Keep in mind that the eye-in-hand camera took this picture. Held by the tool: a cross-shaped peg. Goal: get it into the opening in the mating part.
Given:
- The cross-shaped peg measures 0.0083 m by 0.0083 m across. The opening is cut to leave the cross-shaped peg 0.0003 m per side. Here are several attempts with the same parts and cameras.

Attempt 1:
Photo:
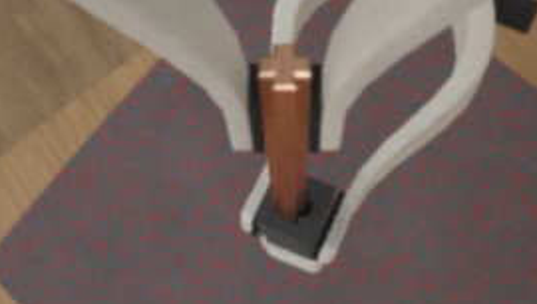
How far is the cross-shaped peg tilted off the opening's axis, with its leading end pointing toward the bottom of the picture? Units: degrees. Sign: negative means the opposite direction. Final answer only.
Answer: 5
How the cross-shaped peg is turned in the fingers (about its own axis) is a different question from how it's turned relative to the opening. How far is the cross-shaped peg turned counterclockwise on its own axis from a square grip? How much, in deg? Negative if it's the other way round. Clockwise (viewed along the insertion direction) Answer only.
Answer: 0
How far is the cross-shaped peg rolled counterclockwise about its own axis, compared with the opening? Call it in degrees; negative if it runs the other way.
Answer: 23
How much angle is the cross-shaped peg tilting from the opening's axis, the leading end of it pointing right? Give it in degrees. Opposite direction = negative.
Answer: -3
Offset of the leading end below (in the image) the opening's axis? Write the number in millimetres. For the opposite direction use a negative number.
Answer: 1
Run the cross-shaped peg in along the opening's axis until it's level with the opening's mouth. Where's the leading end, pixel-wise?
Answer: (289, 206)
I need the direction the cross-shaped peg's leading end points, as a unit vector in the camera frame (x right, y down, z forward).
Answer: [0.02, 0.37, 0.93]

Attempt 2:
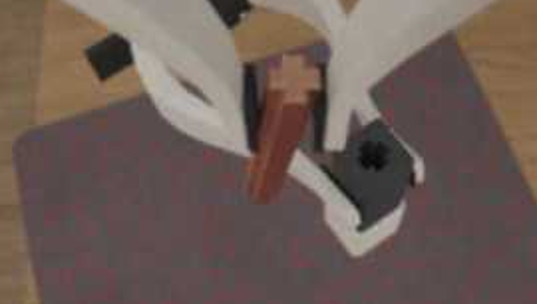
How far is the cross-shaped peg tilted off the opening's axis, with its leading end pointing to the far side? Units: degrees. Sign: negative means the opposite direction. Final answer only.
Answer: 7
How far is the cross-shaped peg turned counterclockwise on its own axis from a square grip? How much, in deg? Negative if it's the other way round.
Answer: 2
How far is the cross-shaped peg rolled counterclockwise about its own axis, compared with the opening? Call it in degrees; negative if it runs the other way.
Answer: -32
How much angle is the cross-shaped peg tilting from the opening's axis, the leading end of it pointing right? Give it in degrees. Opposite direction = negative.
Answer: -8
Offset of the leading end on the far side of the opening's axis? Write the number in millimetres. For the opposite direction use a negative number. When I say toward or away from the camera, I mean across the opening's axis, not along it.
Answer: -11
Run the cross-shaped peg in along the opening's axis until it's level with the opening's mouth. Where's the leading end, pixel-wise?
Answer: (262, 192)
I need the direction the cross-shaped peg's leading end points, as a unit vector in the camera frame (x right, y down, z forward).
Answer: [-0.10, 0.29, 0.95]

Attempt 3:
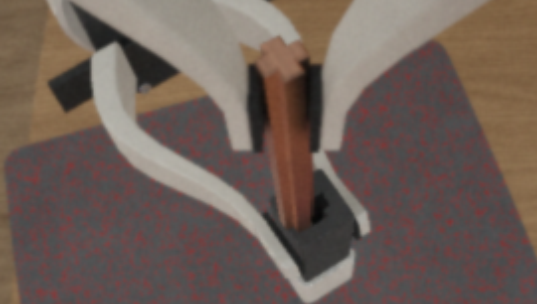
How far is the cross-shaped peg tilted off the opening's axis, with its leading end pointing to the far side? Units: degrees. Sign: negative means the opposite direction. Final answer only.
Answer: 0
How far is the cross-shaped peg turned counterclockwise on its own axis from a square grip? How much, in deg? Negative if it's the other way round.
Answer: 29
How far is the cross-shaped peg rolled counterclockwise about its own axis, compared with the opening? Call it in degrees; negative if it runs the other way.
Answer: -3
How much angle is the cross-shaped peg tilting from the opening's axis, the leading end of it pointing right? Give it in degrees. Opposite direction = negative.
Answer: -1
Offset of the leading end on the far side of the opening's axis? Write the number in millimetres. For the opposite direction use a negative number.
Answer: -3
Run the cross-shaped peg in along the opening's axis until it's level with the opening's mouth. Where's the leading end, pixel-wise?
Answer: (297, 219)
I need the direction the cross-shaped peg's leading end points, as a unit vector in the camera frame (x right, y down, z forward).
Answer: [0.05, 0.43, 0.90]

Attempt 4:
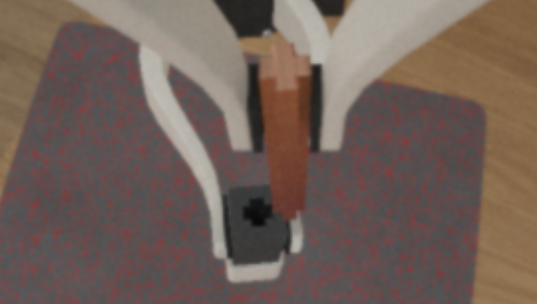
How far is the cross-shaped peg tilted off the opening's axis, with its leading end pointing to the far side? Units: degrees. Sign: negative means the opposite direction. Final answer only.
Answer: 2
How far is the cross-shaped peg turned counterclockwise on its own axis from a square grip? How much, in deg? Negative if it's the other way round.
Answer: 4
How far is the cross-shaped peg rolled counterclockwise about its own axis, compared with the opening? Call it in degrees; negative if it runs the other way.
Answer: -2
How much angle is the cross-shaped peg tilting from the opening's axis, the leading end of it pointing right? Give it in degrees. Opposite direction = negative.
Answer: 5
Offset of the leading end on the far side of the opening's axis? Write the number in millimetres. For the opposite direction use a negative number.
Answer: -5
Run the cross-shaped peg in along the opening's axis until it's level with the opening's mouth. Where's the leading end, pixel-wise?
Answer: (280, 233)
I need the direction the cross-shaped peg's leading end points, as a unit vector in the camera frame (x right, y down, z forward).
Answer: [0.02, 0.37, 0.93]

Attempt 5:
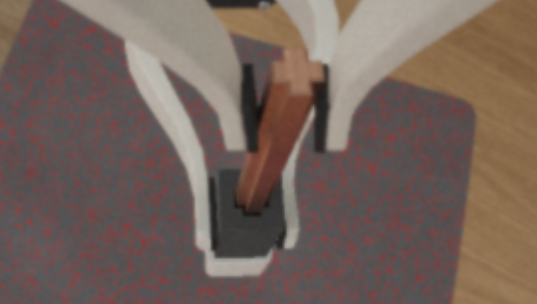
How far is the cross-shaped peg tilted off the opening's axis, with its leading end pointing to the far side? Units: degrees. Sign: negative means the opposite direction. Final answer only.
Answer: 2
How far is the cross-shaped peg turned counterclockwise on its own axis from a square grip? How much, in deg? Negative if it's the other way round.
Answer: 5
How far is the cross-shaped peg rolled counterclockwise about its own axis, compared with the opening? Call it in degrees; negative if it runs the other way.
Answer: 2
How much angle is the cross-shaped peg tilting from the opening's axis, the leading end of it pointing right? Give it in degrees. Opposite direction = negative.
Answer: 0
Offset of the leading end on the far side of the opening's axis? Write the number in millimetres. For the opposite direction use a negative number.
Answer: 0
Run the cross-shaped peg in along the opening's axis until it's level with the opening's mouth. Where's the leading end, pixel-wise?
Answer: (251, 198)
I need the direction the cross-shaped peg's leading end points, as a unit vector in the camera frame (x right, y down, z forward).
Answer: [-0.14, 0.34, 0.93]

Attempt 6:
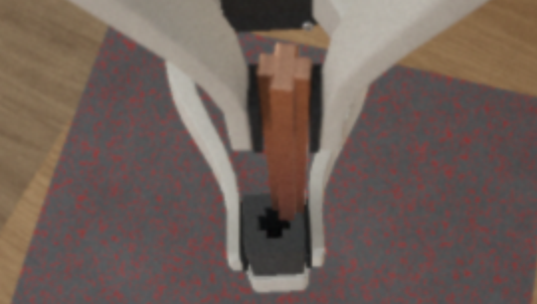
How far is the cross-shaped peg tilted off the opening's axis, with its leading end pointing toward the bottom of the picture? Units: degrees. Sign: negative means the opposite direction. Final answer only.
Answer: 0
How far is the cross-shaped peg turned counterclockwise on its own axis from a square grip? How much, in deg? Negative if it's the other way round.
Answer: -7
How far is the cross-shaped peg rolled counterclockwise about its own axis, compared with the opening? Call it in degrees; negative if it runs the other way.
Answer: -10
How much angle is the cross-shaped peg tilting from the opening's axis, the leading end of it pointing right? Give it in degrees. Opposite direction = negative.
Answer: 0
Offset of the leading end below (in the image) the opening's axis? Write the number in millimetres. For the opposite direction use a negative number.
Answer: -1
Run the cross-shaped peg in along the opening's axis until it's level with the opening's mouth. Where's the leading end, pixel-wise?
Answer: (289, 217)
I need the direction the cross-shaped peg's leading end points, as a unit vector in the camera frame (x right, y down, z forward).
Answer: [0.02, 0.37, 0.93]

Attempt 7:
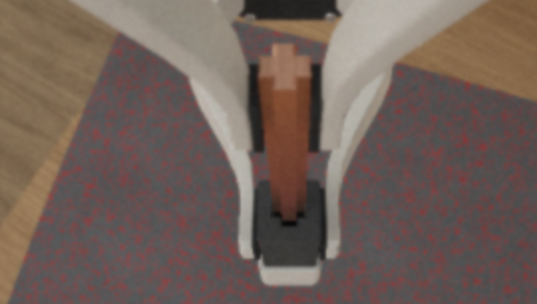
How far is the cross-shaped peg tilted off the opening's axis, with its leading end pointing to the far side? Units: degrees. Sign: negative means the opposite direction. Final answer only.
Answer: 0
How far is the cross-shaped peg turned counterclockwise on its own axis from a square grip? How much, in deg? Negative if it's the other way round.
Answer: 0
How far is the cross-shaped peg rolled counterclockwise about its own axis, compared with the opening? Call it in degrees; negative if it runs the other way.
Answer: 0
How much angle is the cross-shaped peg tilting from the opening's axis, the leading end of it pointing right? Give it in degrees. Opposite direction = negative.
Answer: 0
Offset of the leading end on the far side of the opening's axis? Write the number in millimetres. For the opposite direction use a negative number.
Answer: 0
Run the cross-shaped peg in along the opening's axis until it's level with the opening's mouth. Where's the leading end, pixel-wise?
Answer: (289, 210)
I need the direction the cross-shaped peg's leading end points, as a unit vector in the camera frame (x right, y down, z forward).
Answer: [0.02, 0.37, 0.93]

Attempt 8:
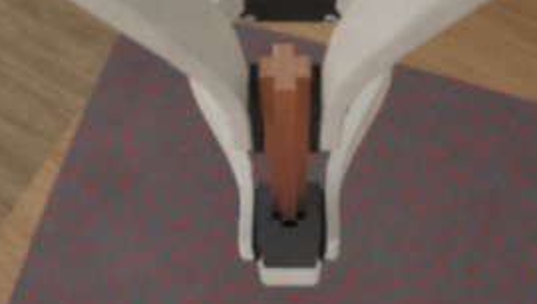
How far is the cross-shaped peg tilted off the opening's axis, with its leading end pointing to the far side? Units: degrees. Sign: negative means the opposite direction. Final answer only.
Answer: 0
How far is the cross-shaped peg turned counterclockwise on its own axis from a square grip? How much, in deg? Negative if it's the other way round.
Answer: 0
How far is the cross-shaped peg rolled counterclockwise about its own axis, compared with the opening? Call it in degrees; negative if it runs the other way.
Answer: 0
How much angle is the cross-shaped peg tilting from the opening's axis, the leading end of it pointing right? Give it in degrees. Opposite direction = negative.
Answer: 0
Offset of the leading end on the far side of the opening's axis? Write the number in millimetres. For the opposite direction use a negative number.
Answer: 0
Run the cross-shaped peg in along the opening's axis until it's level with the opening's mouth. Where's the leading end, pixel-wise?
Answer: (289, 210)
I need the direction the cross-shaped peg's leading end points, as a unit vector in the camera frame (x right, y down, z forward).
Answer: [0.02, 0.37, 0.93]
